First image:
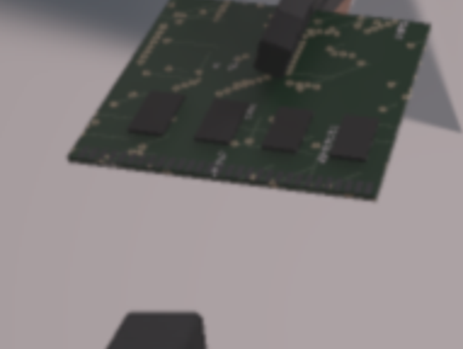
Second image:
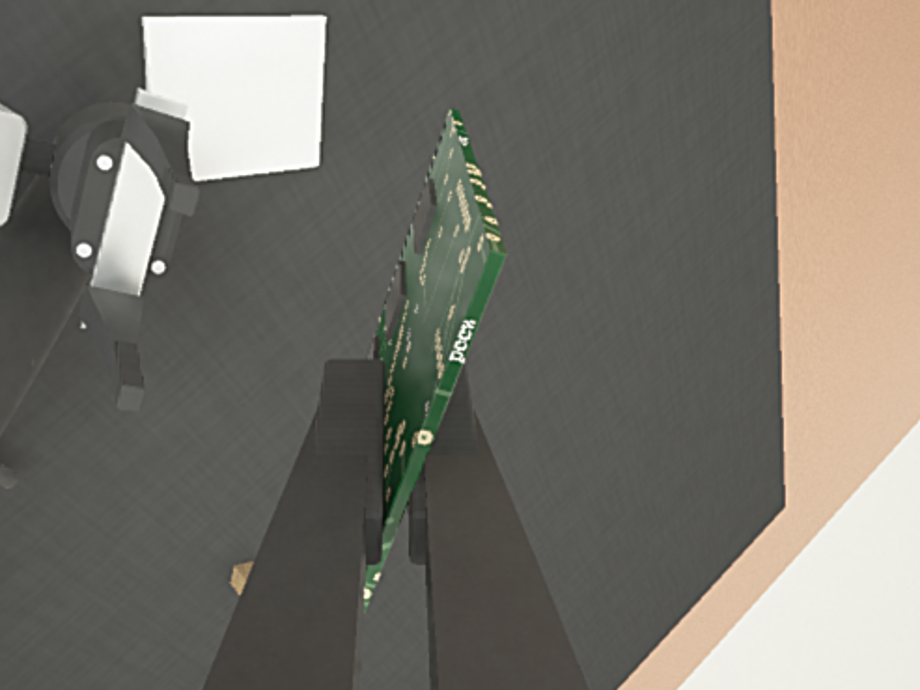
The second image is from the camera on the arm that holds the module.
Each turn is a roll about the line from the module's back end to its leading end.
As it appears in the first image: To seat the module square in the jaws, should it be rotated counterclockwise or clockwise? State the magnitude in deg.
clockwise, 17°
